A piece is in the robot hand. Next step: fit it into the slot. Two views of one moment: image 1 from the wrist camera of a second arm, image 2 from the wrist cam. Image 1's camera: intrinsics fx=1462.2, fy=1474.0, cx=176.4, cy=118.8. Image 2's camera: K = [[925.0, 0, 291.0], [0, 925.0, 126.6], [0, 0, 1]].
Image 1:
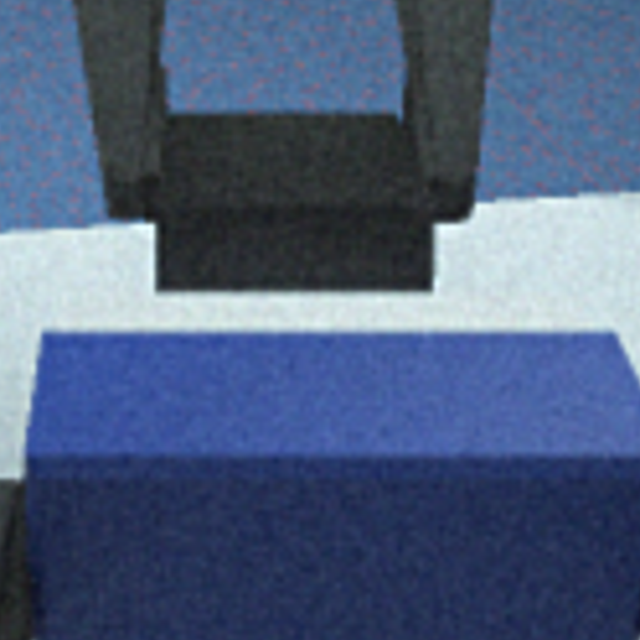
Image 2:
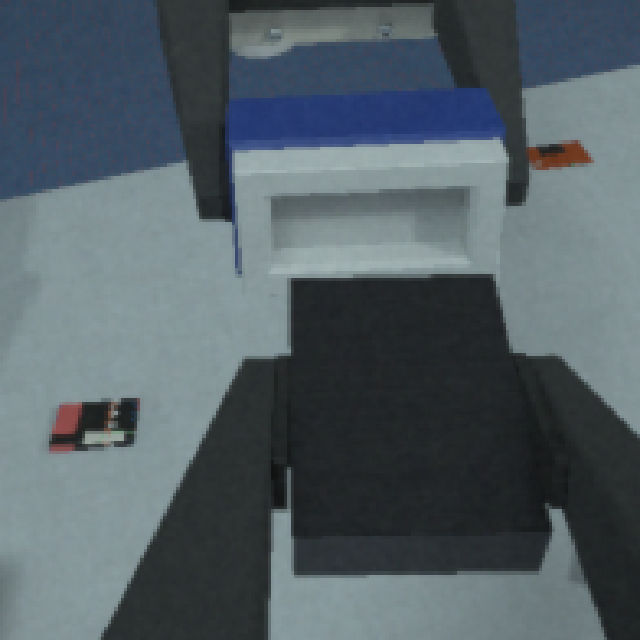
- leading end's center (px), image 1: [295, 250]
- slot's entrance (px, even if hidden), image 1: [313, 412]
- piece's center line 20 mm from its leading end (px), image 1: [288, 200]
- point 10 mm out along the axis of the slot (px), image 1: [306, 358]
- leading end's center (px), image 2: [389, 298]
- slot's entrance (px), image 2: [371, 231]
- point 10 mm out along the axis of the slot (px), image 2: [376, 261]
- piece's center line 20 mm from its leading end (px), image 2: [401, 398]
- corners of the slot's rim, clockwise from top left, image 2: [270, 200], [472, 191], [467, 260], [273, 269]
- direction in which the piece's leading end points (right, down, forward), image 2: [-0.01, -0.64, 0.77]
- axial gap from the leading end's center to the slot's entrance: 26.1 mm
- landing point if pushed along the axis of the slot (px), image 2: [372, 212]
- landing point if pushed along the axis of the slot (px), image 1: [313, 377]
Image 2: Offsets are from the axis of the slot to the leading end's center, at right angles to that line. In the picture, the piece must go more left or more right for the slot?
More left
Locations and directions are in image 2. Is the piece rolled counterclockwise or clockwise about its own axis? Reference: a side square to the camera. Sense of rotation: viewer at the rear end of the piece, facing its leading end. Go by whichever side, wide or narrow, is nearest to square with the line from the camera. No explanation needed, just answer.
clockwise
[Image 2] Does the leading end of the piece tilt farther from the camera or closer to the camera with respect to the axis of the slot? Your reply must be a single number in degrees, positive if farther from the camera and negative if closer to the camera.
-10
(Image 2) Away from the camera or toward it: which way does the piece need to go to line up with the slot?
away
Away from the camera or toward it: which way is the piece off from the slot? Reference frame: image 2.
toward
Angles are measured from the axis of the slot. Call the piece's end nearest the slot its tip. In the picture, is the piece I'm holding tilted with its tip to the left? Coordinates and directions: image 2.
No
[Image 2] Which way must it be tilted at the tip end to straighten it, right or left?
left
